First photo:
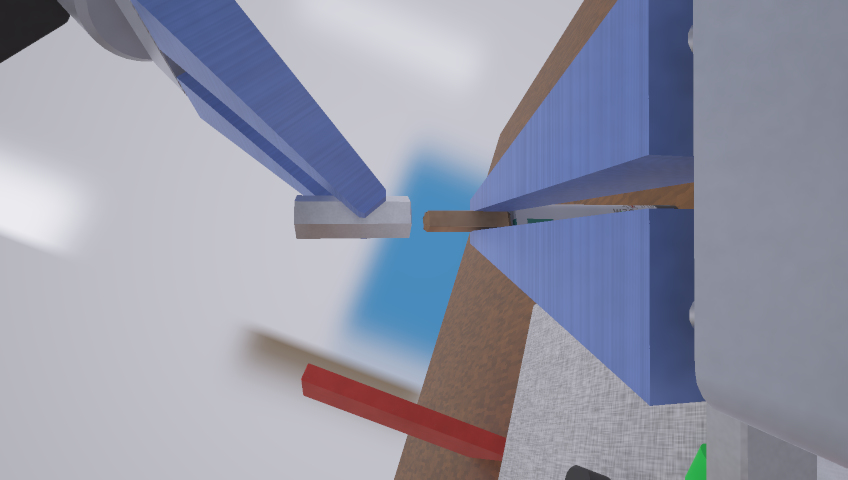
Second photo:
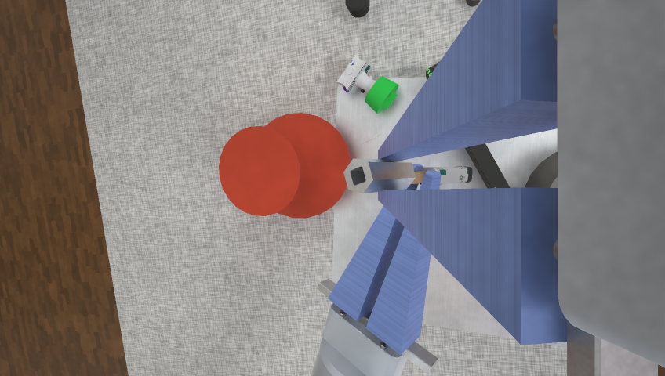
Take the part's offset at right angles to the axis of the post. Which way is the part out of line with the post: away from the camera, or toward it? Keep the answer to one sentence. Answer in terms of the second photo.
It is out of line toward the camera.

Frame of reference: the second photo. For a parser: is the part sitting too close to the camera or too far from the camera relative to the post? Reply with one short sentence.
It is too close to the camera.

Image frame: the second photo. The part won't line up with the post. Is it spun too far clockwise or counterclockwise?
It's spun 22.1° too far counterclockwise.

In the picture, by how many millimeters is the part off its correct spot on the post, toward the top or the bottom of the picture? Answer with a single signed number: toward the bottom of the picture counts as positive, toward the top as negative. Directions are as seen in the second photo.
-2 mm
